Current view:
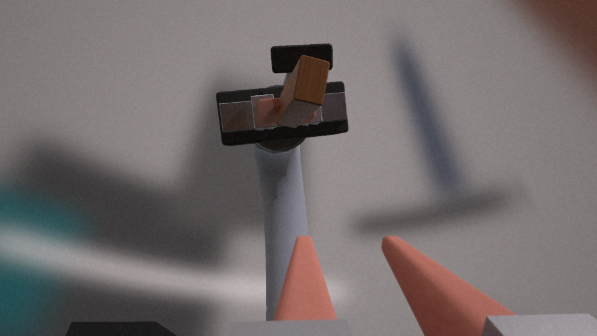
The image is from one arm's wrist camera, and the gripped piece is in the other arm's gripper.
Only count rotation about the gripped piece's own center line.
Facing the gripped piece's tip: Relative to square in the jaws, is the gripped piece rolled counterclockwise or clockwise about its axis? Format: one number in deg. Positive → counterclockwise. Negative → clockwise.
-17
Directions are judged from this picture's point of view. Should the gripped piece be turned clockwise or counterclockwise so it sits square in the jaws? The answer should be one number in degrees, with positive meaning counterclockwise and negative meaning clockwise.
17
